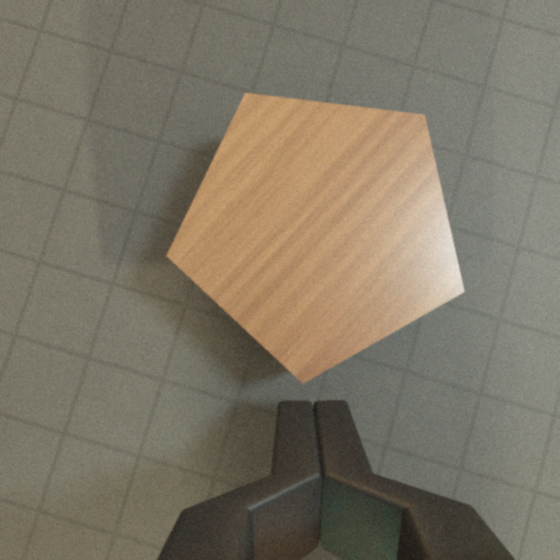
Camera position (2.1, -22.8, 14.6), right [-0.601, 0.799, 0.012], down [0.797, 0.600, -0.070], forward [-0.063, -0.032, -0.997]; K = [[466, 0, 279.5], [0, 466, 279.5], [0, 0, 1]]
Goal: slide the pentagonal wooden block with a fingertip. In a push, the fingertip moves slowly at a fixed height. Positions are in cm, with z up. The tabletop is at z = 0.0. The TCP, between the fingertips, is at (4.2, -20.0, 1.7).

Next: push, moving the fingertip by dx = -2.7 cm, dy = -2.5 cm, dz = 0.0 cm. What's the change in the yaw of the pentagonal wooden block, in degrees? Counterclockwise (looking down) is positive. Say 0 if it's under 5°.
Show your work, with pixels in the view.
The push goes from (311, 435) to (296, 301).
In the view, it goes mostly up.
The center of mass is at (316, 235).
The push's line passes left of the center of mass.
Pushing up, left of the center of mass, turns it clockwise.
Answer: -12

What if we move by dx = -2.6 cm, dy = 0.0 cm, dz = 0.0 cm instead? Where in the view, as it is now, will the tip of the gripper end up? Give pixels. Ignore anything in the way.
(368, 358)

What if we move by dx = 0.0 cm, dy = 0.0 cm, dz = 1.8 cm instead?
(318, 455)
